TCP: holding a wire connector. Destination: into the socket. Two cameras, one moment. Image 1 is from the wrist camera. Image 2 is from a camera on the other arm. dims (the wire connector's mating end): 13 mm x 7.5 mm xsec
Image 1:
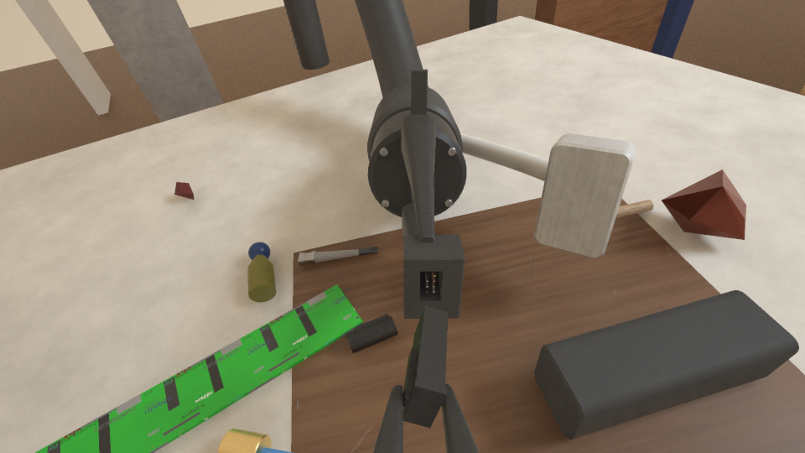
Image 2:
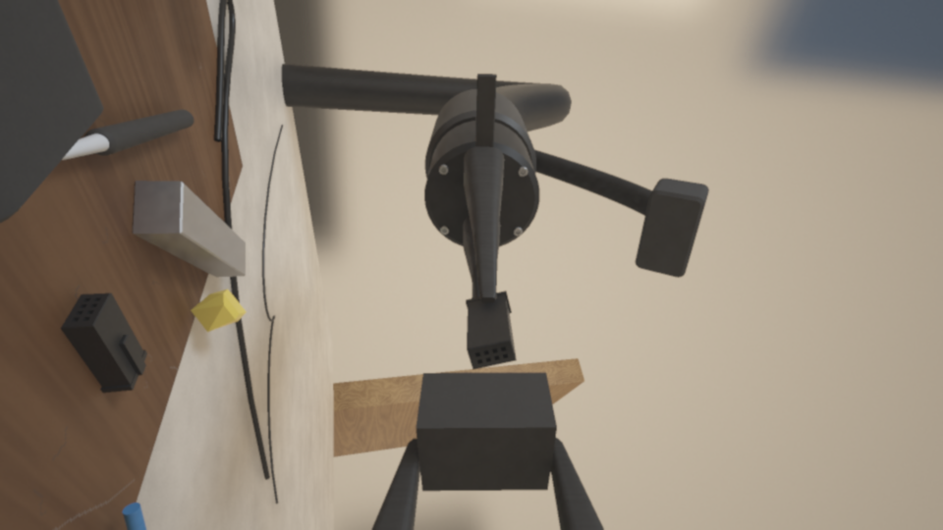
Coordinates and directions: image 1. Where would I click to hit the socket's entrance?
(431, 286)
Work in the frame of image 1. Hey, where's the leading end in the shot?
(430, 322)
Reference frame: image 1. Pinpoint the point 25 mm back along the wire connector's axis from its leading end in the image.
(424, 390)
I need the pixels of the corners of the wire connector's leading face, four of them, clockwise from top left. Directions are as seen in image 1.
(425, 304), (448, 311), (436, 339), (414, 333)
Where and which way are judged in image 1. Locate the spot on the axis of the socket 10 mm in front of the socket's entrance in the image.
(433, 305)
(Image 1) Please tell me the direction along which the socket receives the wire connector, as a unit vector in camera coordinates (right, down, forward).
[-0.02, -0.50, 0.87]
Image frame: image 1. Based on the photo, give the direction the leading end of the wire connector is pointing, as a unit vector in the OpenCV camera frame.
[0.12, -0.49, 0.86]
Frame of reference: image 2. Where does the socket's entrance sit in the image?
(491, 404)
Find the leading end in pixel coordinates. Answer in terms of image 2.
(491, 355)
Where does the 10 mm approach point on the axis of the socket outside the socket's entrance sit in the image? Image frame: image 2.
(490, 375)
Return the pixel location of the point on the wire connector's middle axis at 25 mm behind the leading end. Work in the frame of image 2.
(489, 312)
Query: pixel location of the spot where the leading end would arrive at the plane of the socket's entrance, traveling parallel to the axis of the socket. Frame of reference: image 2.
(494, 408)
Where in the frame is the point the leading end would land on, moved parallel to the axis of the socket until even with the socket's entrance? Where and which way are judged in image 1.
(427, 285)
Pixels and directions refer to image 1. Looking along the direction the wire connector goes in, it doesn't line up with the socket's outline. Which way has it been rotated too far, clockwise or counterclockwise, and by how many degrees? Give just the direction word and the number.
clockwise 14
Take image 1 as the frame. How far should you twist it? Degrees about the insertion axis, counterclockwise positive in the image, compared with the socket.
+14
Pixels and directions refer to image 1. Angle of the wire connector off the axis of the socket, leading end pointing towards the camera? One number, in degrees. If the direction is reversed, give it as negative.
-1
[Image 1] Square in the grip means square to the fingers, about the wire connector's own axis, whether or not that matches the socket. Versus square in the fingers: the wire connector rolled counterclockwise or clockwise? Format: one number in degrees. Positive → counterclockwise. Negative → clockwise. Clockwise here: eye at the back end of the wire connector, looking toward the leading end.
-16
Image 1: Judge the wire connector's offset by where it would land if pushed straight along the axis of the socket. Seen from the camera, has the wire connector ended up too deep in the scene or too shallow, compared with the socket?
Too shallow
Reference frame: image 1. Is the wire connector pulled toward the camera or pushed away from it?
pulled
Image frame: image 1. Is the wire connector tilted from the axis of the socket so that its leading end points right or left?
Right
